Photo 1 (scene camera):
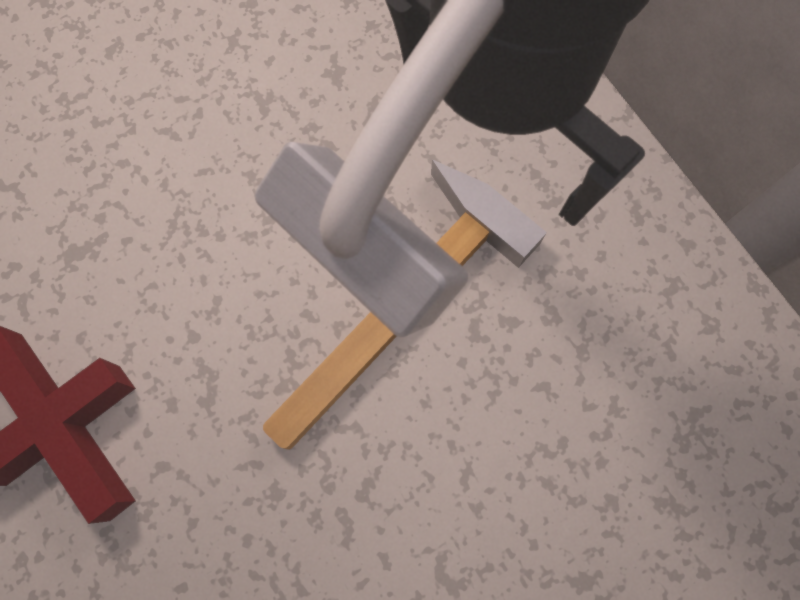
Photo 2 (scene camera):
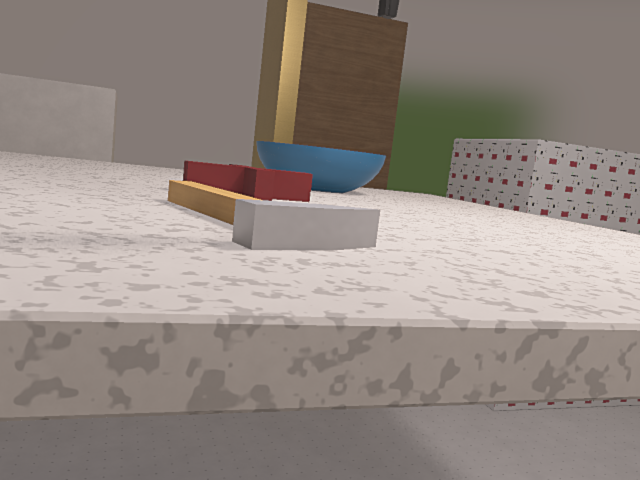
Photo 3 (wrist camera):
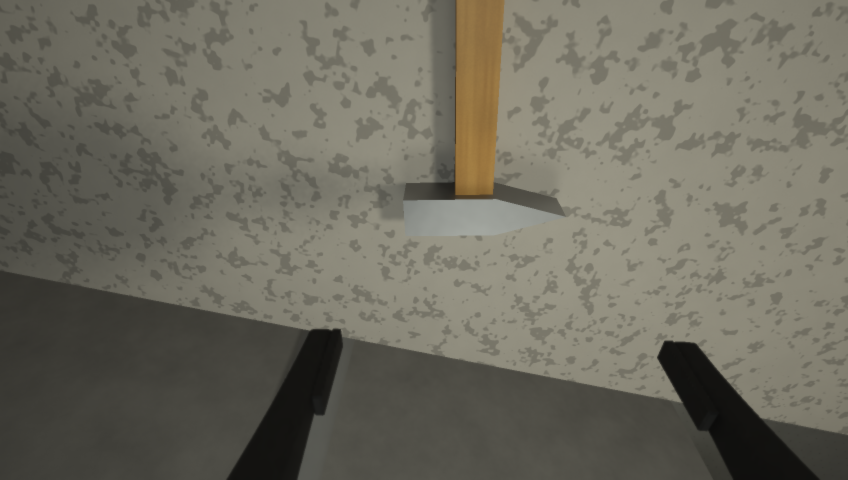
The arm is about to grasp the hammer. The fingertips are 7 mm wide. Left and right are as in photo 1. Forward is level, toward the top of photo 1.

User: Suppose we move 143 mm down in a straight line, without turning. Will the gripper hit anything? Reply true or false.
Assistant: true
